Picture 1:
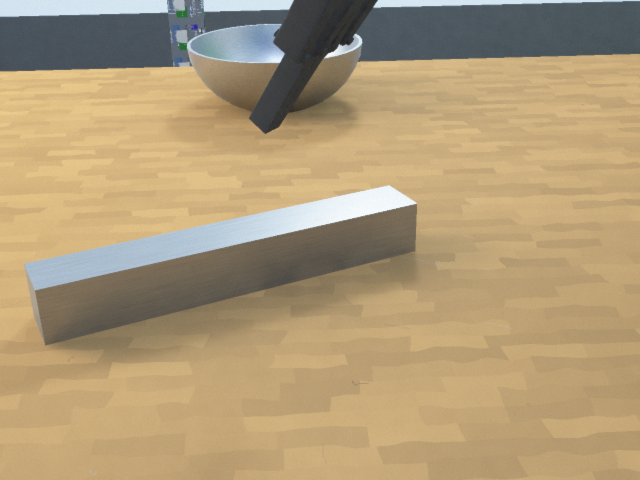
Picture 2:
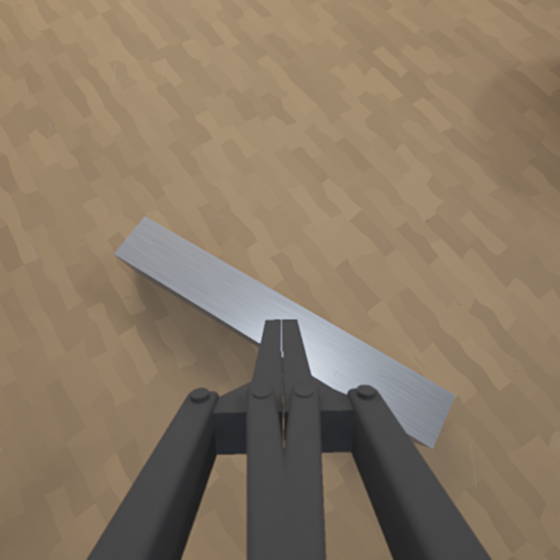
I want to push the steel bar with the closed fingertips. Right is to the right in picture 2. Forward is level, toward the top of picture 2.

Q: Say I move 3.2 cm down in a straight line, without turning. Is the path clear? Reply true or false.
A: true
